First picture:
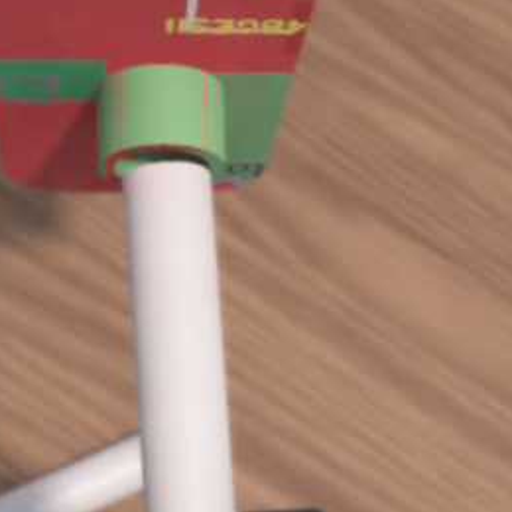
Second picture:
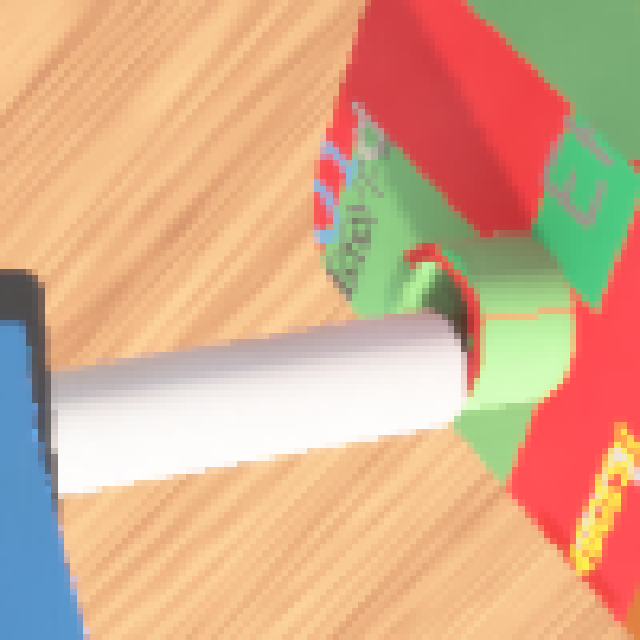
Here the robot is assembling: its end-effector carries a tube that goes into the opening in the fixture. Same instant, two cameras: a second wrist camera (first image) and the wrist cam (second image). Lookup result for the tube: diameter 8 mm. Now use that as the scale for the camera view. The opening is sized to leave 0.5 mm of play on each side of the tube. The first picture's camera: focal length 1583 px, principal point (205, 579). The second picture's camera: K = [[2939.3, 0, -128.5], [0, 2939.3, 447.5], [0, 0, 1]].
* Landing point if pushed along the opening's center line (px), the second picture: (461, 363)
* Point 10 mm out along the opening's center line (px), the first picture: (163, 272)
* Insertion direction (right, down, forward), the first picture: [-0.02, -0.99, 0.10]
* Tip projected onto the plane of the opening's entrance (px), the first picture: (165, 152)
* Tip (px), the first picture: (166, 178)
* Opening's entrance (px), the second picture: (433, 328)
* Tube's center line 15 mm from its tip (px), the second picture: (240, 400)
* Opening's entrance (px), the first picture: (162, 168)
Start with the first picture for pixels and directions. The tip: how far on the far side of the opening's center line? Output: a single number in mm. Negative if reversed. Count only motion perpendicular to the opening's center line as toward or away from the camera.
-3.8
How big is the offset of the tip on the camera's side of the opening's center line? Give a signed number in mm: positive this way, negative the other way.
3.8
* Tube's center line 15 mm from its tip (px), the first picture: (177, 339)
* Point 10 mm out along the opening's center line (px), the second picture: (310, 343)
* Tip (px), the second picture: (432, 366)
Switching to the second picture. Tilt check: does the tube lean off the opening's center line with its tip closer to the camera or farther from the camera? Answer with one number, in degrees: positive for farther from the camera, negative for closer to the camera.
-2
